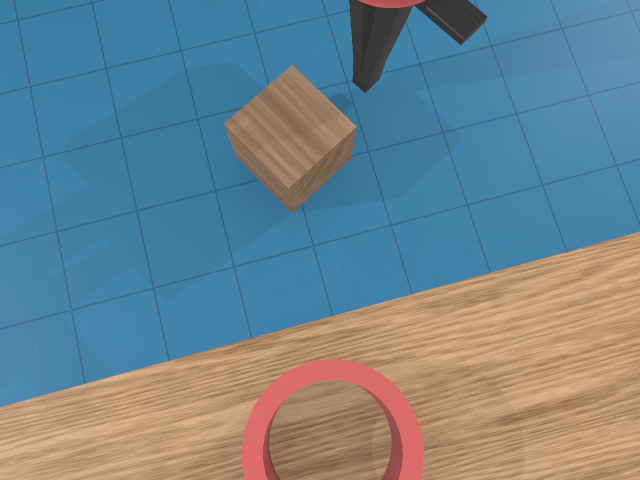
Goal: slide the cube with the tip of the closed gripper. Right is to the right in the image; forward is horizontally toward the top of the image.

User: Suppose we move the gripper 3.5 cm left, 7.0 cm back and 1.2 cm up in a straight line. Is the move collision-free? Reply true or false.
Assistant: false
